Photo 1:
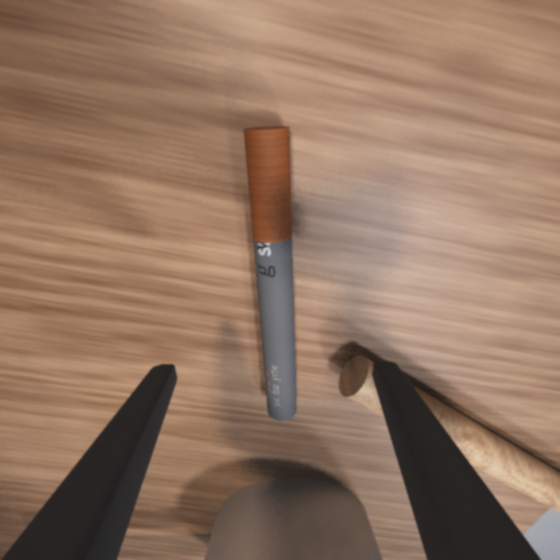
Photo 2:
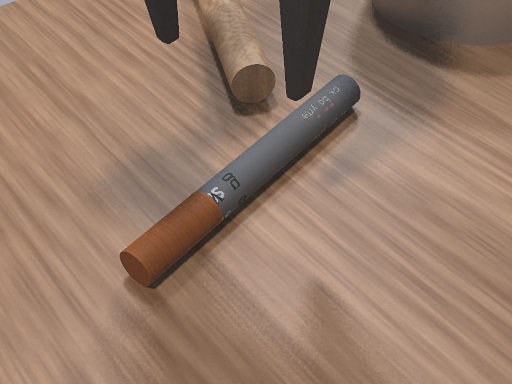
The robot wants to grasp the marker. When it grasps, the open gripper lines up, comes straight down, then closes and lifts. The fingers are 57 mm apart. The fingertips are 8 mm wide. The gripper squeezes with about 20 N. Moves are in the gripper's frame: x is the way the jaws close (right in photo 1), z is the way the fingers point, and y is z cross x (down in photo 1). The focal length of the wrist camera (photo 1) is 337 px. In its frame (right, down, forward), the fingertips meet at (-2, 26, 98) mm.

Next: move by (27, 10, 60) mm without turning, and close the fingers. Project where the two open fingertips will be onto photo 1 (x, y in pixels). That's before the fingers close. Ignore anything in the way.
(273, 295) and (397, 292)

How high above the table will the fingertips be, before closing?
4 mm

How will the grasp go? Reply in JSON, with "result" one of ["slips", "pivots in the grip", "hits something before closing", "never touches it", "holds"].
{"result": "hits something before closing"}

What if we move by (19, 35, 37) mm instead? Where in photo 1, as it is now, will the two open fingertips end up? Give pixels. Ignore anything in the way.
(257, 371) and (389, 369)

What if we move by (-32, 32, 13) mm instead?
(114, 413) and (267, 411)

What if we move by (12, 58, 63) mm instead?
(249, 370) and (355, 369)

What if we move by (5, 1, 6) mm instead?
(197, 359) and (384, 356)
